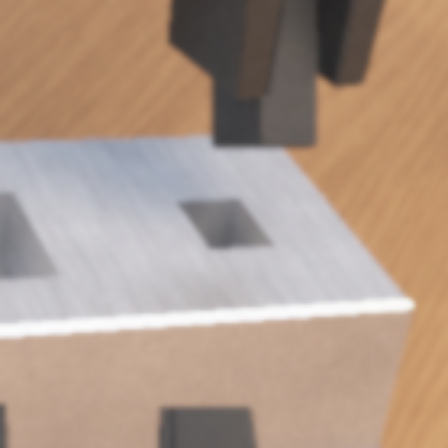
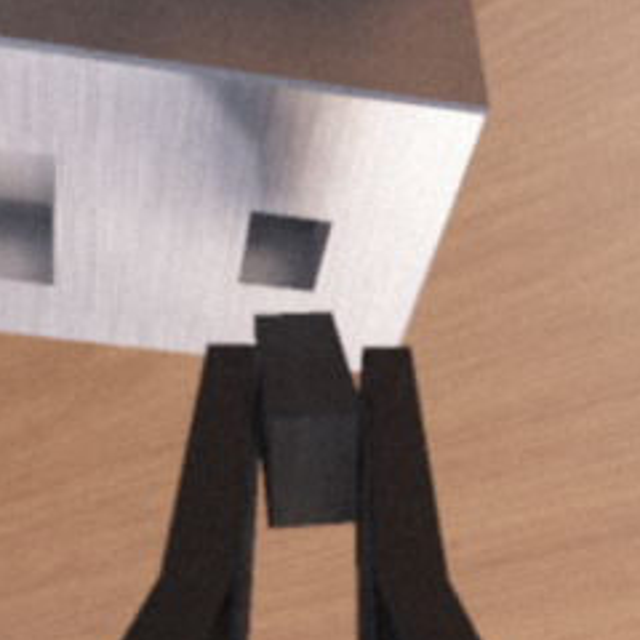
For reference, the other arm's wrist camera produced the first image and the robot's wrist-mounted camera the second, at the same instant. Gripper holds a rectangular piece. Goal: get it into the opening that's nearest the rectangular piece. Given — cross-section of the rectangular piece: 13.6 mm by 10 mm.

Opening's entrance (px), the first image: (224, 223)
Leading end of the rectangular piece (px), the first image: (263, 148)
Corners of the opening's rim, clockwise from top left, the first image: (175, 201), (239, 198), (275, 246), (209, 249)
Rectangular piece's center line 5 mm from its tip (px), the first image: (263, 115)
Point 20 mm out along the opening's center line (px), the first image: (247, 109)
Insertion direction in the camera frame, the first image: [-0.15, 0.88, 0.44]
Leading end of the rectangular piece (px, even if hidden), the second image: (293, 360)
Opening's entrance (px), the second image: (283, 253)
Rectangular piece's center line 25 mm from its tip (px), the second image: (312, 458)
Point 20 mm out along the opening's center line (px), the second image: (279, 373)
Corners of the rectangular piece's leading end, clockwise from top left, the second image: (257, 316), (327, 312), (328, 402), (259, 406)
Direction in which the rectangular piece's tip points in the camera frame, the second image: [-0.11, -0.26, 0.96]
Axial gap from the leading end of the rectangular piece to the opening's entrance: 15.1 mm
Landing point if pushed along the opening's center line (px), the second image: (295, 272)
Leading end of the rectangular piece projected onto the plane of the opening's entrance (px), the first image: (246, 234)
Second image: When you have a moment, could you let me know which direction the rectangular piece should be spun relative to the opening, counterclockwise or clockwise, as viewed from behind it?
Clockwise
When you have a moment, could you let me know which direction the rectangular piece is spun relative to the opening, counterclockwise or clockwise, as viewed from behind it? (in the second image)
Counterclockwise
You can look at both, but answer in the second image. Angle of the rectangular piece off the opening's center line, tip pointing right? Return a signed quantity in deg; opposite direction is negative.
-5
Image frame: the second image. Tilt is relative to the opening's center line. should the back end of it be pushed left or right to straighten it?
left
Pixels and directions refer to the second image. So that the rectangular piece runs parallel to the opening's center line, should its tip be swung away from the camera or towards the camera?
Towards
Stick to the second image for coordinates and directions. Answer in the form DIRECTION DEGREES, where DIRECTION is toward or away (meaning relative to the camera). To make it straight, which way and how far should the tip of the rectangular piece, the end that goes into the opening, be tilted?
toward 29
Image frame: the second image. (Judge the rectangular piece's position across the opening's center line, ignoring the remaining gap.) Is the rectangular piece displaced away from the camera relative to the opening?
Yes
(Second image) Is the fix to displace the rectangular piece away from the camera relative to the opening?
No
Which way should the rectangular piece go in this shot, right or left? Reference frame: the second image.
It should go left.
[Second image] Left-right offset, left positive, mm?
-1.7 mm
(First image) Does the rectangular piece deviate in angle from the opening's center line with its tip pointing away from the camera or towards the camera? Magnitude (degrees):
Towards, 27°
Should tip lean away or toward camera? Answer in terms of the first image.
away
